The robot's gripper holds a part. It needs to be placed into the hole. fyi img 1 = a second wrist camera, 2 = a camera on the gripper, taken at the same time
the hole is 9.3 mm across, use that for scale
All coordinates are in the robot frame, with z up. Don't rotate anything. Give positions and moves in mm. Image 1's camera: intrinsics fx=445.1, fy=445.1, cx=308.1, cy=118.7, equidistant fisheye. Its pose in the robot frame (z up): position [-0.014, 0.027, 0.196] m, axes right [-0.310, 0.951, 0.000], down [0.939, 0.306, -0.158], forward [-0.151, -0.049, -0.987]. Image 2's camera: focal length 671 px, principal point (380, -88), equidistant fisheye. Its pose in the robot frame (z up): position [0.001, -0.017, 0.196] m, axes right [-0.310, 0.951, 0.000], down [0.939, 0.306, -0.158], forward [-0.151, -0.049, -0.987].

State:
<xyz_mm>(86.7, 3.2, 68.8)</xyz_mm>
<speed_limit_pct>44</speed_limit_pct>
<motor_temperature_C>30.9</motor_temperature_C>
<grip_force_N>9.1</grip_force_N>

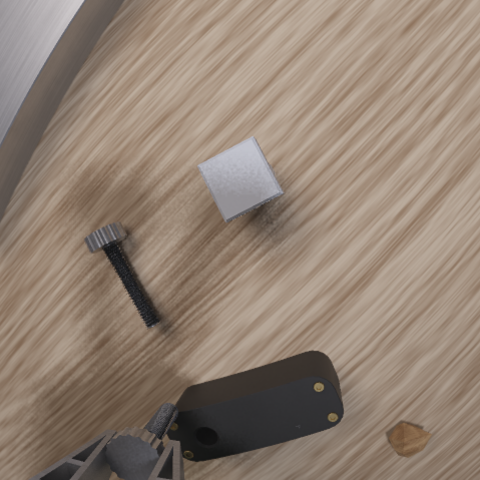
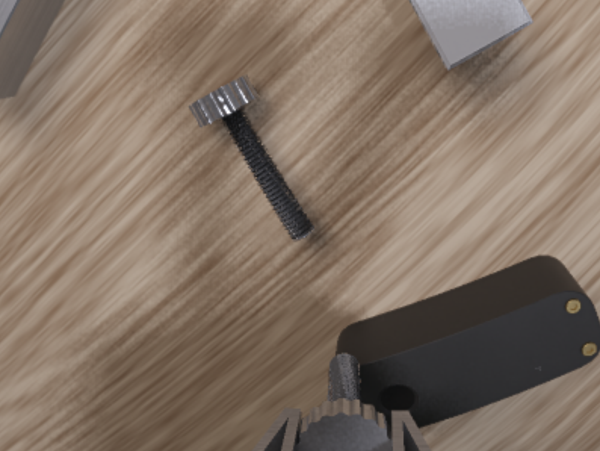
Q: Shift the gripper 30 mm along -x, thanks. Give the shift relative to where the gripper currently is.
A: (-30.0, 0.0, 0.0)
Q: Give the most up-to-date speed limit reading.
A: 44%
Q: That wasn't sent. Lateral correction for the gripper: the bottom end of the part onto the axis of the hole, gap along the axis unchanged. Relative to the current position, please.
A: (8.0, 17.4, 0.0)
